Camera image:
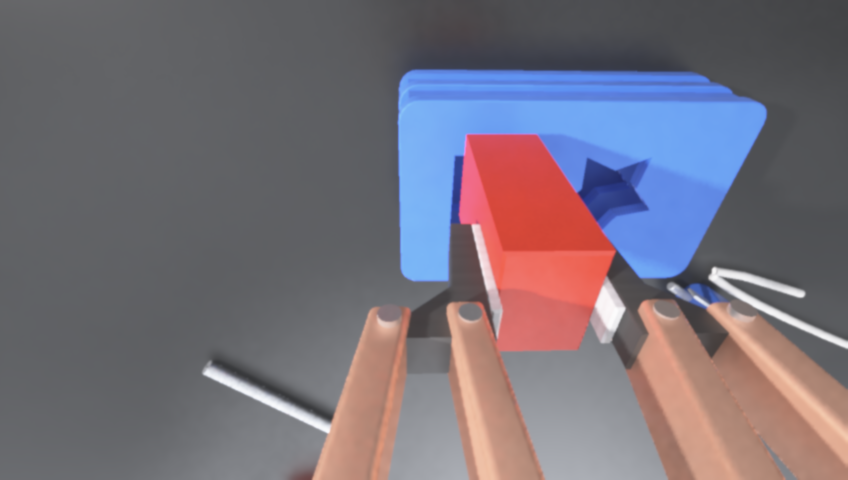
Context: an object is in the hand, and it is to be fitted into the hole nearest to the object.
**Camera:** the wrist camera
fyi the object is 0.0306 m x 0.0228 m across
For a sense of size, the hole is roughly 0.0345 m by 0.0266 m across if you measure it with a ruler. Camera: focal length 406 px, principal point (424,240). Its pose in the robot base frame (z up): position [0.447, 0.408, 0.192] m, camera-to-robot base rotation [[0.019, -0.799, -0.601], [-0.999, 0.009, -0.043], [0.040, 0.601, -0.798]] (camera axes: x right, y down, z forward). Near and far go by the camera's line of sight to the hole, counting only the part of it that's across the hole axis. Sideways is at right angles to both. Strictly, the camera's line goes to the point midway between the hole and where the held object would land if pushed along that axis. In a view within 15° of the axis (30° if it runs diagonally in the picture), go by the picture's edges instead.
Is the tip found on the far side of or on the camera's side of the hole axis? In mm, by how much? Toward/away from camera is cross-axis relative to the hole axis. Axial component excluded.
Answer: 13 mm to the camera's side

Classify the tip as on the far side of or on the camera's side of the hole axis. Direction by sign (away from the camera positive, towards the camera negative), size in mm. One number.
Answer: -13

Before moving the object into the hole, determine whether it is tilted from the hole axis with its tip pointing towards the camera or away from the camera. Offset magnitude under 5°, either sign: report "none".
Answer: none

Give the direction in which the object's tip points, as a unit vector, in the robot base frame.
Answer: [-0.01, 0.00, -1.00]

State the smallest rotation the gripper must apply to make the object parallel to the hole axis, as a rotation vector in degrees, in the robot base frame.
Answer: [0, 0, 0]

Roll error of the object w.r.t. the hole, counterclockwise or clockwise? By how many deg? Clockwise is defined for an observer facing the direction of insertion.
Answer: 0°

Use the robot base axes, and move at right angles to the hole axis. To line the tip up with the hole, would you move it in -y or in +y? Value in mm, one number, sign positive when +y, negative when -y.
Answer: 0

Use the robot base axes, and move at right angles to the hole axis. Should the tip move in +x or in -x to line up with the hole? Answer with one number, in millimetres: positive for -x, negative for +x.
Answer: 14

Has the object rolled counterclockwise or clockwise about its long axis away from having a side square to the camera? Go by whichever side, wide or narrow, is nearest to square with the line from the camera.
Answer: clockwise

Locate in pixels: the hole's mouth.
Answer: (486,197)

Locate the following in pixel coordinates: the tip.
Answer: (495,176)

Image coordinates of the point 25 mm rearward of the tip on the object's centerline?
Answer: (510,216)

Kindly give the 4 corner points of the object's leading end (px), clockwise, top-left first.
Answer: (468,135), (534,135), (519,212), (461,212)

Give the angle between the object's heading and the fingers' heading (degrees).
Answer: 0

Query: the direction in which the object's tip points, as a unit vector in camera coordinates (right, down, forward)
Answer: [-0.04, -0.59, 0.80]

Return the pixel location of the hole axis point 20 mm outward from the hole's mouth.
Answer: (495,227)

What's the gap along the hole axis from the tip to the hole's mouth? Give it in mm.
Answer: 10 mm
